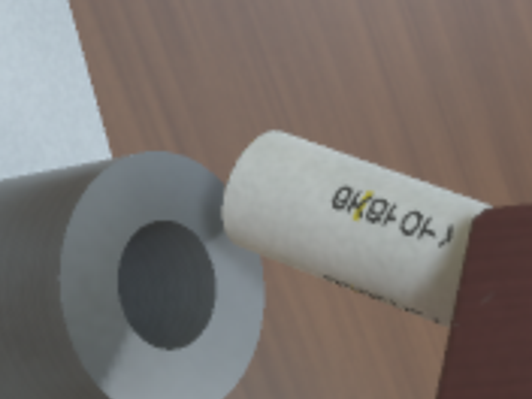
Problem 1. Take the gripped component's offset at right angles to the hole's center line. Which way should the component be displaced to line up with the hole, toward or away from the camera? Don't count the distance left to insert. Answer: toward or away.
toward

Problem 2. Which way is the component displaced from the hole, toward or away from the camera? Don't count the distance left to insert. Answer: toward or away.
away

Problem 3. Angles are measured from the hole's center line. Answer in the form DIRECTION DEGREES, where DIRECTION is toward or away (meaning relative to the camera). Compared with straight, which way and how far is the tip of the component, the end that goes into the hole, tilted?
toward 9

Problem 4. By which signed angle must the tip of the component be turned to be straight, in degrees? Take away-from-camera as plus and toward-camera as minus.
+9°

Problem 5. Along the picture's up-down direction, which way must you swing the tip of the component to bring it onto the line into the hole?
Downward

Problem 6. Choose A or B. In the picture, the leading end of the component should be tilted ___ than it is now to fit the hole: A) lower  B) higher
A

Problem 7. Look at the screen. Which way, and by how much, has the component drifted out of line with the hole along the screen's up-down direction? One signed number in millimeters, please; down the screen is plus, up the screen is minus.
-7.1 mm

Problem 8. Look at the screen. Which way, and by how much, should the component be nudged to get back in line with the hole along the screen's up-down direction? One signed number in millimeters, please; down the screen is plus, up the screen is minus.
+7.1 mm
